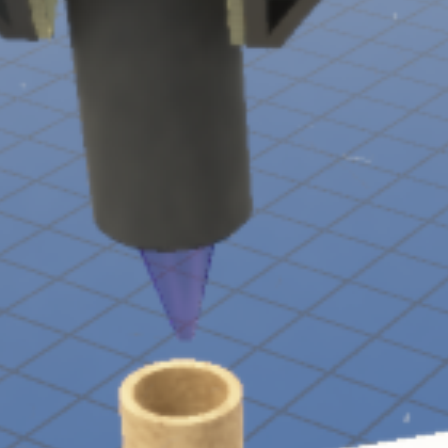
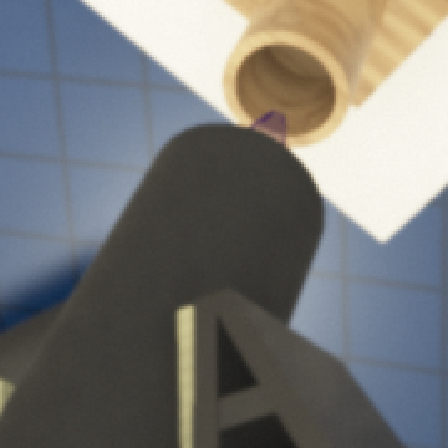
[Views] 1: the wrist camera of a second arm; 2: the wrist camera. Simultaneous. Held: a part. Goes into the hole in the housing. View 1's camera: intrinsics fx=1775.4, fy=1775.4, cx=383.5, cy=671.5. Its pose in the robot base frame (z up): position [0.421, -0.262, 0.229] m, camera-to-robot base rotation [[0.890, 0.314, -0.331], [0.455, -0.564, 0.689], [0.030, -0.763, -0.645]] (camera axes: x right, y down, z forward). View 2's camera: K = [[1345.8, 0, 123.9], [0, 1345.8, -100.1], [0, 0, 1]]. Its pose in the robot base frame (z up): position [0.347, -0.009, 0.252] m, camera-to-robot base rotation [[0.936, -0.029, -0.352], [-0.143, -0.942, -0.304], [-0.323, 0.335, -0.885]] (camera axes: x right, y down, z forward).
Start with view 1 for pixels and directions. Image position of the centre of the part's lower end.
(185, 336)
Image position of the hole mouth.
(180, 391)
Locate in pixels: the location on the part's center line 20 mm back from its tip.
(171, 196)
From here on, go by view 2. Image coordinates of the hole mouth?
(284, 90)
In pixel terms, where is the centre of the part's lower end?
(276, 119)
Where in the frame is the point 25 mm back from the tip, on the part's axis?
(217, 239)
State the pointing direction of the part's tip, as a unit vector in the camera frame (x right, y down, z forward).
[0.35, -0.37, 0.86]
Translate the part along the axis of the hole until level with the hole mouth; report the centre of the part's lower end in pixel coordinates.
(290, 87)
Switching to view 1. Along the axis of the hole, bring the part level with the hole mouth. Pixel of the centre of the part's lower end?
(188, 391)
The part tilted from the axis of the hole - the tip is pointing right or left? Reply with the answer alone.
Right
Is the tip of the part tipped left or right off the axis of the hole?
Right
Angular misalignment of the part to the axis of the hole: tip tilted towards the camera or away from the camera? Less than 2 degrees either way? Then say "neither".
neither
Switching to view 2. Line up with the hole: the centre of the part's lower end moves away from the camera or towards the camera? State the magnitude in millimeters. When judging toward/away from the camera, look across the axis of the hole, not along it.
0.8 mm away
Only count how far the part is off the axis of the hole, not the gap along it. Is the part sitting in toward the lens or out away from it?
in
